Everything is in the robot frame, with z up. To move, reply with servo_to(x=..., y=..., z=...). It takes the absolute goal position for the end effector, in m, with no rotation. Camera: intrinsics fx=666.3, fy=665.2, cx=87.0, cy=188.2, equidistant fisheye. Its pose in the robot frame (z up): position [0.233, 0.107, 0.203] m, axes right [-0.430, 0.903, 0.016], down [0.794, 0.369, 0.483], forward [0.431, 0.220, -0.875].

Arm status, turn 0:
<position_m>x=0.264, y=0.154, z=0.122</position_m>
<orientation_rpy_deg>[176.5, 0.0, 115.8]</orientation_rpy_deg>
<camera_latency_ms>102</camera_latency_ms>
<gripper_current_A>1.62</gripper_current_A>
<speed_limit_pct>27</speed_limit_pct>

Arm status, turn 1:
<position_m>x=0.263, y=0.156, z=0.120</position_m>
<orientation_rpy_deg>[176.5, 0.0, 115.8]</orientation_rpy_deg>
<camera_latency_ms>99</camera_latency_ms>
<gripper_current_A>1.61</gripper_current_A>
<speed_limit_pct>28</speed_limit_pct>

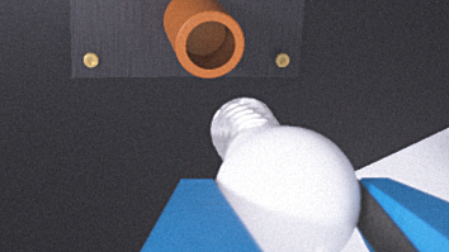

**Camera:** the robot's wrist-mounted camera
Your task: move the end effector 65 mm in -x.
servo_to(x=0.198, y=0.156, z=0.120)
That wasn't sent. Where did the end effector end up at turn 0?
x=0.264, y=0.154, z=0.122
